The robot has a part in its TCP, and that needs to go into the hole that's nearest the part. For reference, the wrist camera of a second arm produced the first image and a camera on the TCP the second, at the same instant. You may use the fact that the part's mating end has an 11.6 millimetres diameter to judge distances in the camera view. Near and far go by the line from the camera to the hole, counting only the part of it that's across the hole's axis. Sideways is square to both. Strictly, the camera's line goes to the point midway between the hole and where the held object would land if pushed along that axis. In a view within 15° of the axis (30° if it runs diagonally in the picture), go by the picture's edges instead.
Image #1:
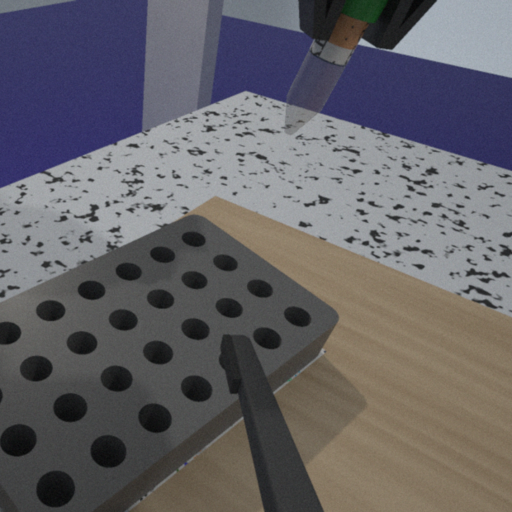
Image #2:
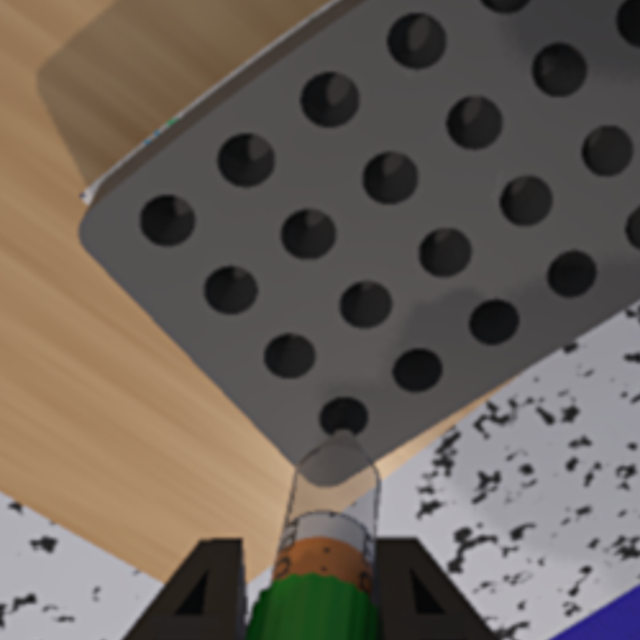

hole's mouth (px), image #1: (229, 307)
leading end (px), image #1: (288, 132)
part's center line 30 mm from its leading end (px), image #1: (338, 36)
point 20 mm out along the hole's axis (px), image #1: (241, 274)
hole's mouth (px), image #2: (308, 234)
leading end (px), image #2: (344, 438)
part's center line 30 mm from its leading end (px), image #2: (321, 582)
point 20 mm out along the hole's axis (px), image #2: (313, 269)
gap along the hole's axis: 81.8 mm
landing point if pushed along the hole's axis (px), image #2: (312, 234)
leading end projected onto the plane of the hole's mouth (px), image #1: (227, 307)

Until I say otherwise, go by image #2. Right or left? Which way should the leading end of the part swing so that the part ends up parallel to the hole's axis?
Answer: left

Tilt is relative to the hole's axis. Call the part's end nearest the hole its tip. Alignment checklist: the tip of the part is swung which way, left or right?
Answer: right

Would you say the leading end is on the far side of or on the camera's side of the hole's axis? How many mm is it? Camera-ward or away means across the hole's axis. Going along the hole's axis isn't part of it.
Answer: far side, 0.2 mm

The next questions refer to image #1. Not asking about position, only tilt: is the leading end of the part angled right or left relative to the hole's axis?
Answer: left
